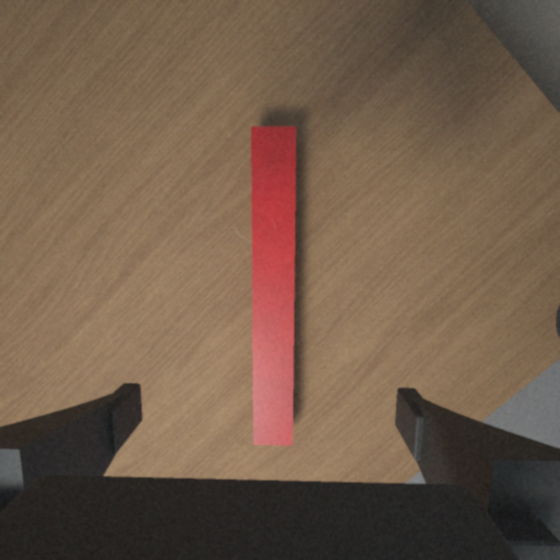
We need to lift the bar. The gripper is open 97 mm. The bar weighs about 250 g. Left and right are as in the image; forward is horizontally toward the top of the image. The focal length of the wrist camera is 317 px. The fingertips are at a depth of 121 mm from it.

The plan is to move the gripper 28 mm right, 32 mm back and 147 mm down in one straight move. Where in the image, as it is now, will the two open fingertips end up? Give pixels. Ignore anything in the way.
(255, 346) and (369, 348)

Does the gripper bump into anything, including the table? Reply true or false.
false
